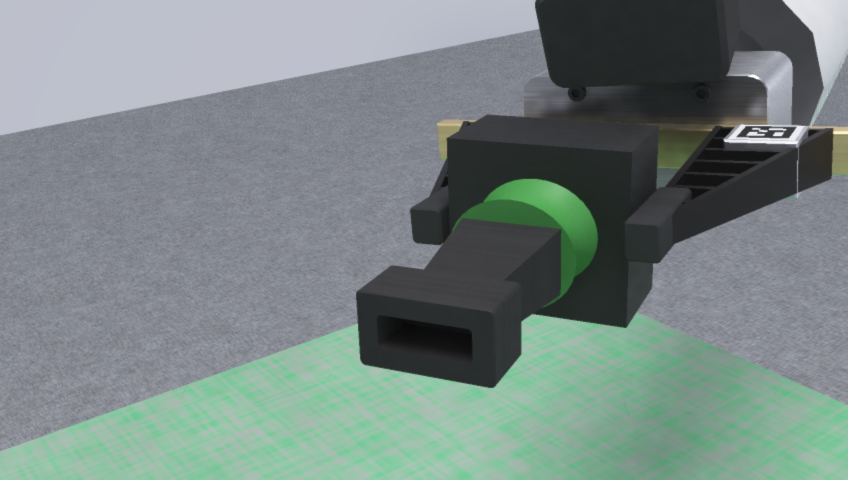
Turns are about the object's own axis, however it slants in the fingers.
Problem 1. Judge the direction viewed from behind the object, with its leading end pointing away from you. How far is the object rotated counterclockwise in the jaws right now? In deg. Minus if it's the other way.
+3

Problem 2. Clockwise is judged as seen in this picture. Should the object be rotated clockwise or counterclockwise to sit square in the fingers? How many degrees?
Counterclockwise, 3°

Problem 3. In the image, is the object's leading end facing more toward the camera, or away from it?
Toward
